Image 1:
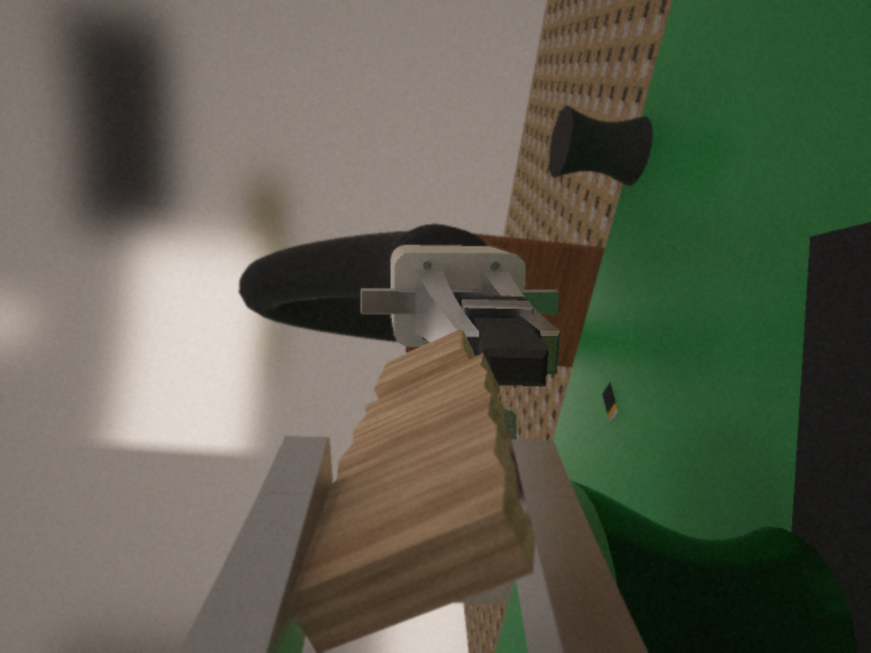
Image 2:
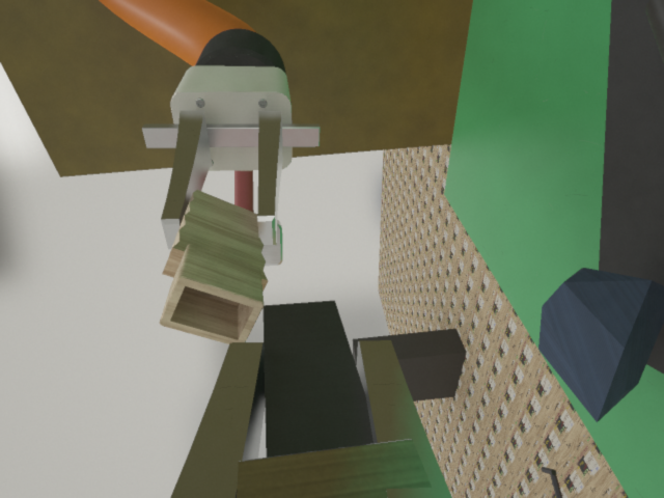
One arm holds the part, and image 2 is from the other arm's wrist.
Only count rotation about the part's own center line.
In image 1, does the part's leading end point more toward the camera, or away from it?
Away
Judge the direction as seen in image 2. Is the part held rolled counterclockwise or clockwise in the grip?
Clockwise
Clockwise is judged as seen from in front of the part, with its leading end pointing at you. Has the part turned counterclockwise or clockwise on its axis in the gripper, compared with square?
Clockwise
